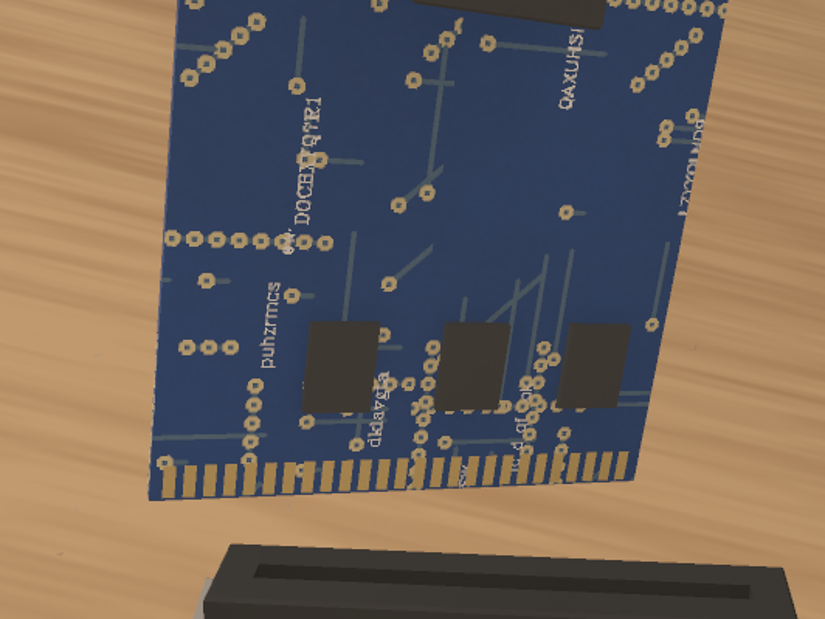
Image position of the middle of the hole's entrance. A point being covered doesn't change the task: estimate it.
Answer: (502, 581)

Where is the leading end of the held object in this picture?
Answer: (406, 487)

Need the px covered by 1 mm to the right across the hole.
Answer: 9.0

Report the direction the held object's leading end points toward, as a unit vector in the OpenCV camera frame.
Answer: [-0.15, 0.94, 0.32]

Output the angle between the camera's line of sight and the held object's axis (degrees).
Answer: 62

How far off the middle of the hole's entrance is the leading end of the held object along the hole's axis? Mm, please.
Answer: 11 mm

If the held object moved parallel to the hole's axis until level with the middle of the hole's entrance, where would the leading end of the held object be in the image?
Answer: (406, 579)

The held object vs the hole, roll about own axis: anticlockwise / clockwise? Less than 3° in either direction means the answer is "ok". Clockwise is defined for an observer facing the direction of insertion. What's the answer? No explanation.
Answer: Anticlockwise

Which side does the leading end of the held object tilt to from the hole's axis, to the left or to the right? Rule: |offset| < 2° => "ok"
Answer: Left

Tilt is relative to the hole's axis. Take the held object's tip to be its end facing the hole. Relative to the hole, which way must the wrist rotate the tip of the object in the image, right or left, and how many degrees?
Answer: Right, 7 degrees

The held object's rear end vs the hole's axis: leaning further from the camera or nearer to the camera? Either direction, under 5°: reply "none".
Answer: none

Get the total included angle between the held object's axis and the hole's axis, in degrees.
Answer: 7
